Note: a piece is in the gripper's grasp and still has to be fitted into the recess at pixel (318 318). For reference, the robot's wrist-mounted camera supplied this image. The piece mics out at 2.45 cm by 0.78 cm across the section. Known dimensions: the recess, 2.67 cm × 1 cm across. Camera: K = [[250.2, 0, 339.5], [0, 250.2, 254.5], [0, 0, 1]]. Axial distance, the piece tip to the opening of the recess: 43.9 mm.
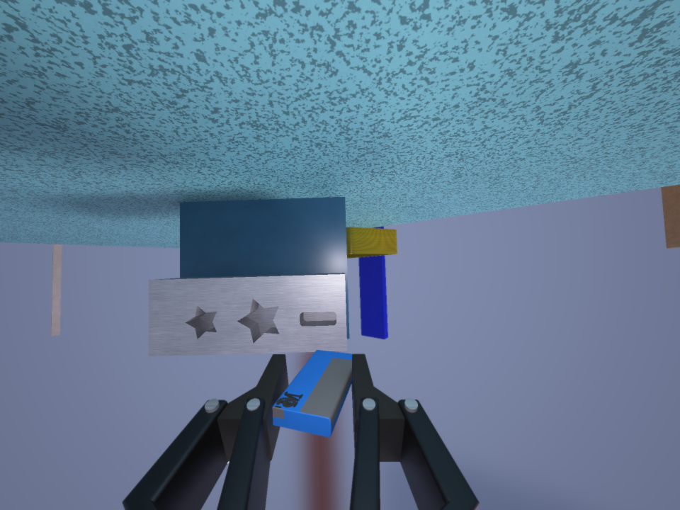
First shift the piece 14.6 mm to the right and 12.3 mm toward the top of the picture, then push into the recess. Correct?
No. That move goes the wrong way. Swing the piece's back end 16 deg to the right and 9 deg toward the top of the picture, pivoting on its tip. Shift the piece 14.6 mm to the left and 12.3 mm toward the top of the picture. Then guide it straight in.
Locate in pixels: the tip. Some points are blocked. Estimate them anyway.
(336, 358)
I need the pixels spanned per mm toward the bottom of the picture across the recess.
1.4
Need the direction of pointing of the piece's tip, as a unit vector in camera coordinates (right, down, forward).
[0.28, -0.11, 0.95]
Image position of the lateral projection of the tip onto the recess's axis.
(310, 335)
